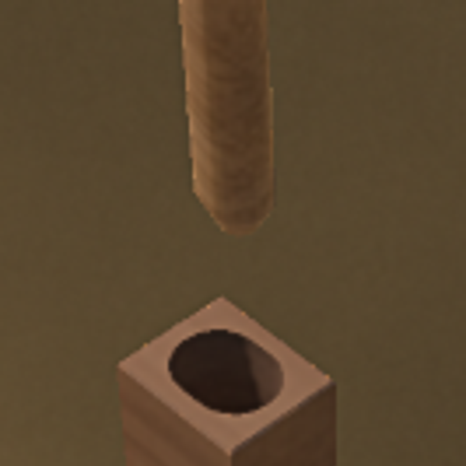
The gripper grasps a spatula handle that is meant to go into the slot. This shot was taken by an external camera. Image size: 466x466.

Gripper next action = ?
Roll the spatula handle 15° counterclockwise, as seen from its top. Shift the spatula handle 2.1 mm left and 24.4 mm to the near side. Then guide it straight in.
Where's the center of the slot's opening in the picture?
[226, 371]
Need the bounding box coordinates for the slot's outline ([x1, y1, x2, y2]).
[168, 330, 283, 414]
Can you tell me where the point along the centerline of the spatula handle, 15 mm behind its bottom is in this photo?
[230, 123]
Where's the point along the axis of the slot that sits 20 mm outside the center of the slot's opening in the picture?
[220, 249]
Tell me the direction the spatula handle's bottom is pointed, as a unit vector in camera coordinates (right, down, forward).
[0.01, 0.56, 0.83]
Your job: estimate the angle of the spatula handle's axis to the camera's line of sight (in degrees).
48
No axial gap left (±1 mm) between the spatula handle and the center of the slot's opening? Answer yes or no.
No
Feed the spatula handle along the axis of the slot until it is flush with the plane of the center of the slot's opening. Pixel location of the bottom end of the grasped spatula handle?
[237, 234]
